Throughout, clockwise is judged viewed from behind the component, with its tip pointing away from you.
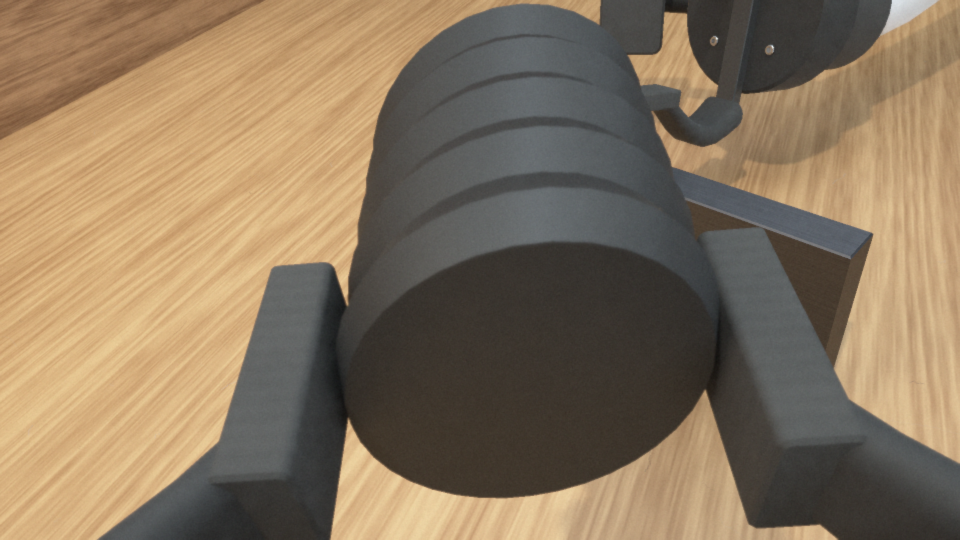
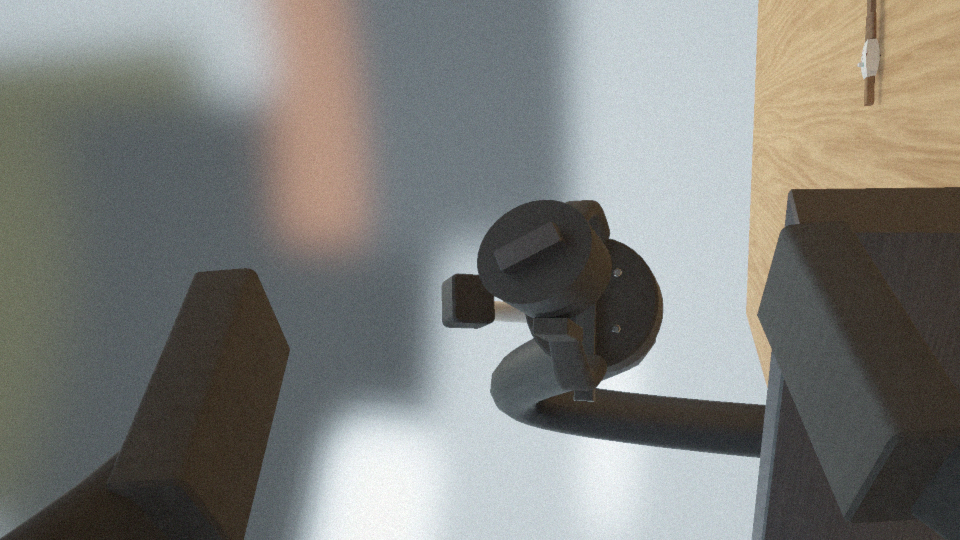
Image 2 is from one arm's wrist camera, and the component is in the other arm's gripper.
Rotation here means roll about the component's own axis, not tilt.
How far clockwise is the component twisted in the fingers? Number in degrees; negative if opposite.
+26.0

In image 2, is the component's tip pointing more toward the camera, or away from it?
toward
